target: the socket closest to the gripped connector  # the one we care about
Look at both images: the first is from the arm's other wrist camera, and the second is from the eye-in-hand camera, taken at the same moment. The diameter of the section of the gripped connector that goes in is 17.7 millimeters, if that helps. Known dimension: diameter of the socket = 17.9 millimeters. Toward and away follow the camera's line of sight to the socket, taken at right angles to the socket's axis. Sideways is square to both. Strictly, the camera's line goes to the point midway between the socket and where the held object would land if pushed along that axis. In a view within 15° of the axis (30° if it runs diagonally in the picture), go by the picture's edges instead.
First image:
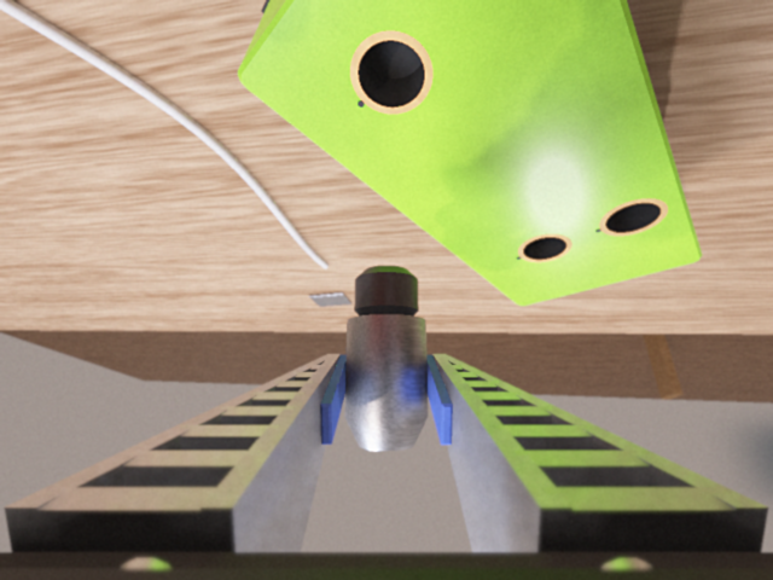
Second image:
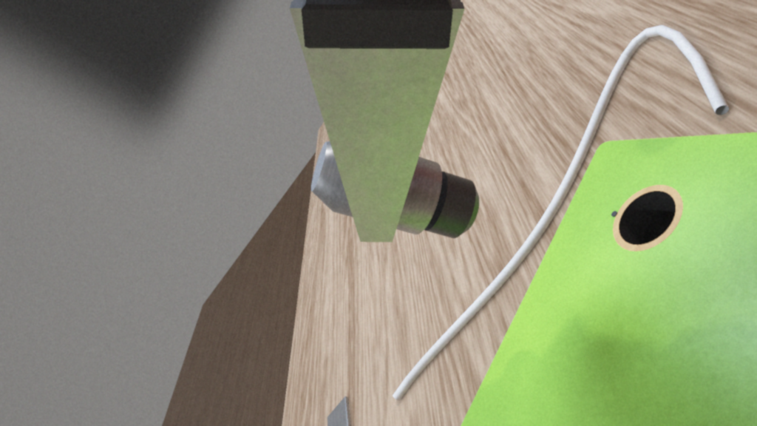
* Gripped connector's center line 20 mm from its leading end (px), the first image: (386, 343)
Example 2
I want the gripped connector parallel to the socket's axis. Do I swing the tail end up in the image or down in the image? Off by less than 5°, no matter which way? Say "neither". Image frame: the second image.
Up
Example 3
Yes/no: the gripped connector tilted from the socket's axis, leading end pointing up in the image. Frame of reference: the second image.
Yes
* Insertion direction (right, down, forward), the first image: [0.07, -0.88, 0.47]
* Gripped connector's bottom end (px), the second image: (468, 211)
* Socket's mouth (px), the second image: (646, 217)
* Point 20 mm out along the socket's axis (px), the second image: (600, 183)
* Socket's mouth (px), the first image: (391, 76)
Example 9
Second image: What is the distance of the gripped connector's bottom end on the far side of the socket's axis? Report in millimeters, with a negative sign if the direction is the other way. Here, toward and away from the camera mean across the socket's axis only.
10.8
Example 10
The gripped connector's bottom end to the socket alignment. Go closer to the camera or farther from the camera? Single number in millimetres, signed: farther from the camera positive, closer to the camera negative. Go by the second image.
-10.8
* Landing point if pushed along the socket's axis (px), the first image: (395, 164)
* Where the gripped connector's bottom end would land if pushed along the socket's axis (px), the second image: (567, 274)
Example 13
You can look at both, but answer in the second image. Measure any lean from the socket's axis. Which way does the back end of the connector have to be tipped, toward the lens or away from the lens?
Toward the lens
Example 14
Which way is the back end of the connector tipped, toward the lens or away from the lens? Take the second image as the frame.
Away from the lens
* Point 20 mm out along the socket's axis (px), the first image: (385, 126)
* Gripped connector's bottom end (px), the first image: (386, 271)
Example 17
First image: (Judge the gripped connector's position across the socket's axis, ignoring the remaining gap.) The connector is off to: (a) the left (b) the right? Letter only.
b
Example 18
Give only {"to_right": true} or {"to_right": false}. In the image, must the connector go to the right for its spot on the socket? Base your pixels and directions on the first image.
{"to_right": false}
